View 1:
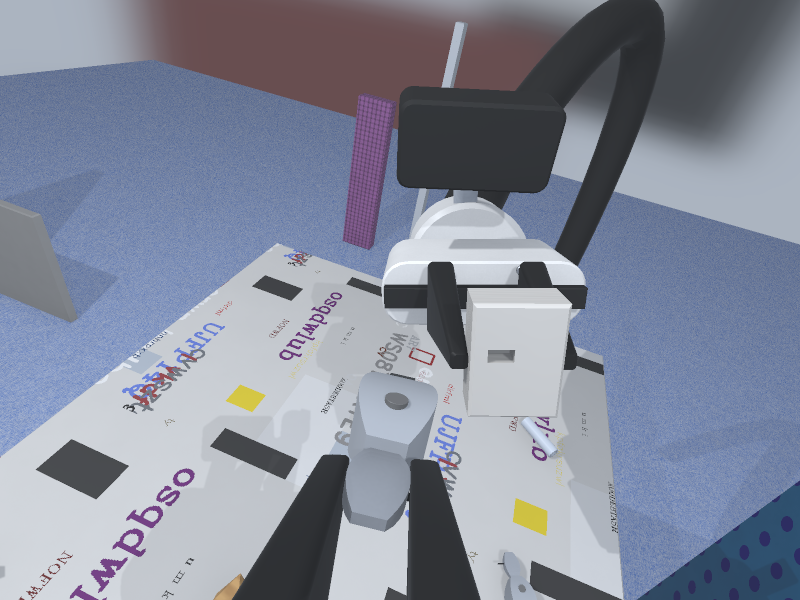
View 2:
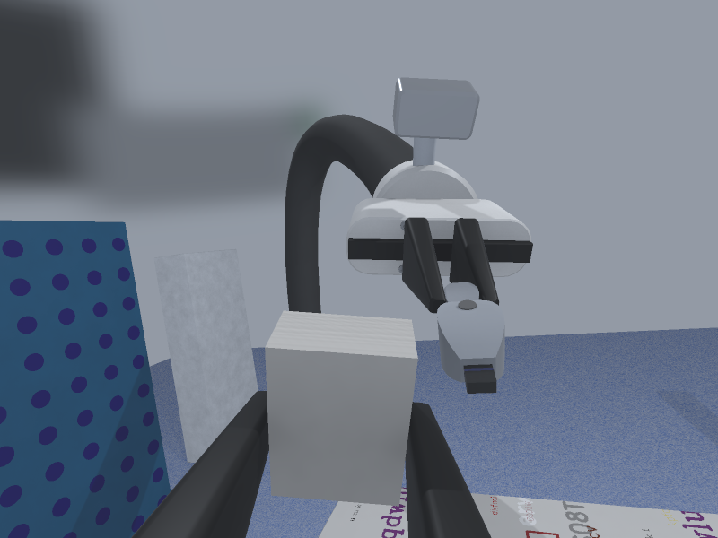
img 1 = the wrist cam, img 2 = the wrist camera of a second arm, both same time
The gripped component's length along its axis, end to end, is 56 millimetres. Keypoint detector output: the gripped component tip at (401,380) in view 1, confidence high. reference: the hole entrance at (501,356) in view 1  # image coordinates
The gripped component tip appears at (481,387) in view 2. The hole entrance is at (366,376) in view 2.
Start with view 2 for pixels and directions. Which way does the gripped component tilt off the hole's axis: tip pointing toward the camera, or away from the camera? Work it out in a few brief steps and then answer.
Tip at (481,387)
50 mm back along its center line: (460,293)
If it were straight, that would be at (449,302)
The difference has a component of 7.8 px toward the camera
At about 2.38 px/mm, that's 7.8 / 2.38 = 3.3 mm
Its back end leans asin(3.3 / 50) = 4° that way, so its tip points away from the camera
Answer: Away
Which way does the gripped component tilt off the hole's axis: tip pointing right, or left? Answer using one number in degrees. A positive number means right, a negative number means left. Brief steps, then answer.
Tip at (481,387)
50 mm back along its center line: (460,293)
If it were straight, that would be at (449,302)
The difference has a component of 12.3 px right
At about 2.71 px/mm, that's 12.3 / 2.71 = 4.5 mm
Its back end leans asin(4.5 / 50) = 5° that way, so its tip points left
Answer: -5
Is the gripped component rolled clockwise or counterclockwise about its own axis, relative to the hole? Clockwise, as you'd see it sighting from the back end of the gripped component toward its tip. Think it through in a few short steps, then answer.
Across its tip, its midline runs from (466,388) to (497,387)
Matched to the hole, that would run from (467,386) to (496,389)
So it's rolled about 11° clockwise
Answer: Clockwise
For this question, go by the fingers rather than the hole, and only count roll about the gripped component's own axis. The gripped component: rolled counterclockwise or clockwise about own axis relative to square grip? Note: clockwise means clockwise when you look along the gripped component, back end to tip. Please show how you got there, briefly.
Across its tip, its midline runs from (466,388) to (497,387)
Square in the fingers, that would run from (467,386) to (496,389)
So it's rolled about 9° clockwise
Answer: Clockwise
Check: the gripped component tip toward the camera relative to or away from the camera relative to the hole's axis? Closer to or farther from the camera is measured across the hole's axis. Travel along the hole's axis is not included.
Away
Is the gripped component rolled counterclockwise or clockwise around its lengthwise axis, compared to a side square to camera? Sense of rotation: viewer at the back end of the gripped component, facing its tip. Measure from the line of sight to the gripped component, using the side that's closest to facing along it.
Counterclockwise
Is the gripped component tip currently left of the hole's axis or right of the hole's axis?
Right
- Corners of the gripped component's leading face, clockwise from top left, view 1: (390,372), (415,378), (412,389), (388,383)
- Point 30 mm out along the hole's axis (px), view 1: (524,414)
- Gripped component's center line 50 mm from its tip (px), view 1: (374,497)
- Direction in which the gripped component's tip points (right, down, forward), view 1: [0.11, -0.25, 0.96]
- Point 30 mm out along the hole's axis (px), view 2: (369,316)
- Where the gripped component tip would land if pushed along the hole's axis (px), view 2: (487,403)
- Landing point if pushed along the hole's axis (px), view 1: (402,371)
